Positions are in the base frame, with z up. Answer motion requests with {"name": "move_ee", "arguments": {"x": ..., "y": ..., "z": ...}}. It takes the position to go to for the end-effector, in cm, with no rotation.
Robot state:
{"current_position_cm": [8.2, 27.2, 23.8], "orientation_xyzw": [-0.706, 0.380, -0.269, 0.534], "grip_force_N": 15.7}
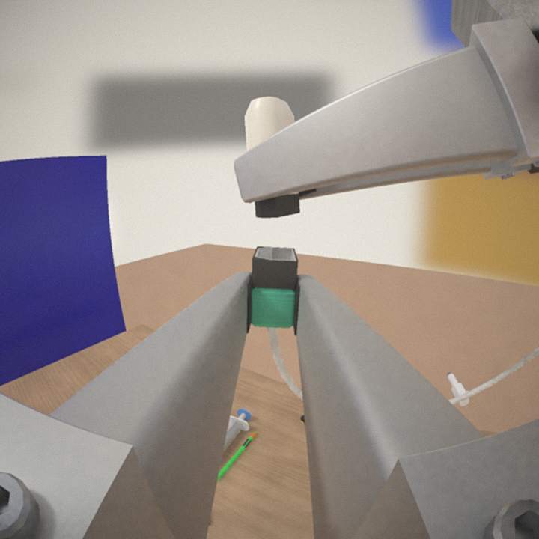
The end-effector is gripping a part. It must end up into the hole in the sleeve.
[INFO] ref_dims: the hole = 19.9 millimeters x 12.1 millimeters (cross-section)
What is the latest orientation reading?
[-0.706, 0.380, -0.269, 0.534]
